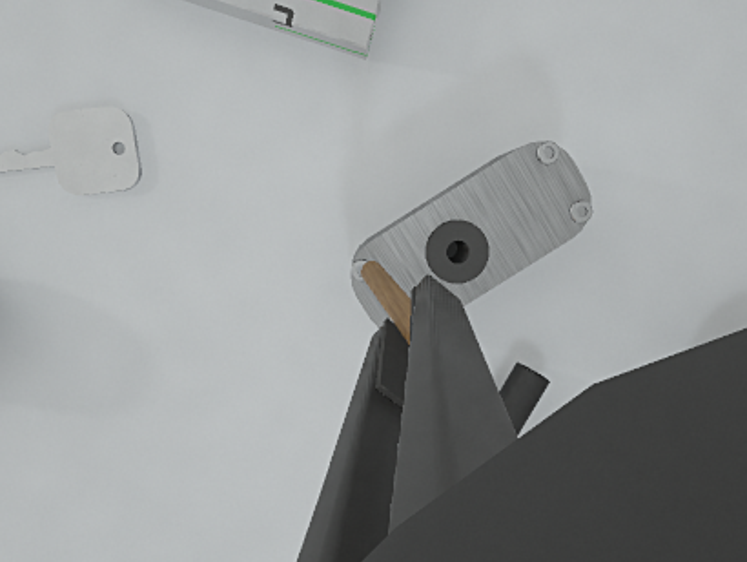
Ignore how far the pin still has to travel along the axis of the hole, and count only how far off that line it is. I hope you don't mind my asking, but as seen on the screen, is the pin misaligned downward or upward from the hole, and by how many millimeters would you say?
Downward, 5.1 mm
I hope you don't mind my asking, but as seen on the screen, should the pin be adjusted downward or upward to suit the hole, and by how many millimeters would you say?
Upward, 5.1 mm
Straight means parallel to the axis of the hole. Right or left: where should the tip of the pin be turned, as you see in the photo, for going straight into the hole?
right
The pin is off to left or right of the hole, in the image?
Left
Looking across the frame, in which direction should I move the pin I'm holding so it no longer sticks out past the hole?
To the right.
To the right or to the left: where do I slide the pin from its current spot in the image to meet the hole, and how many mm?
To the right, 24.3 mm
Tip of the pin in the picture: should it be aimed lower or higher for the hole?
lower
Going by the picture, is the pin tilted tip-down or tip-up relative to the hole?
tip-up
